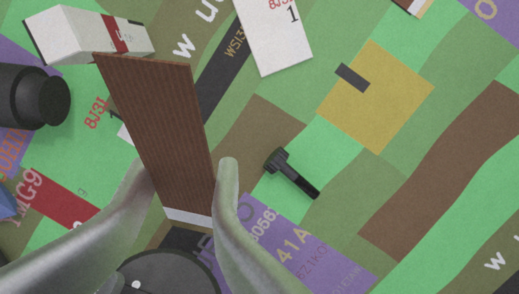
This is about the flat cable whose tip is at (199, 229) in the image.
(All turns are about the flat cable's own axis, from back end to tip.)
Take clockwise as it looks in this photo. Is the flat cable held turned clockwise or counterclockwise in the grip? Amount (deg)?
15° clockwise
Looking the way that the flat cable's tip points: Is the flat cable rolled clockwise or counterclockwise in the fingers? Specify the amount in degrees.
15° clockwise
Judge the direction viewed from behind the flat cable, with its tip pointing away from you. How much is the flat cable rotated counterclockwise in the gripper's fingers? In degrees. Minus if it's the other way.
-15
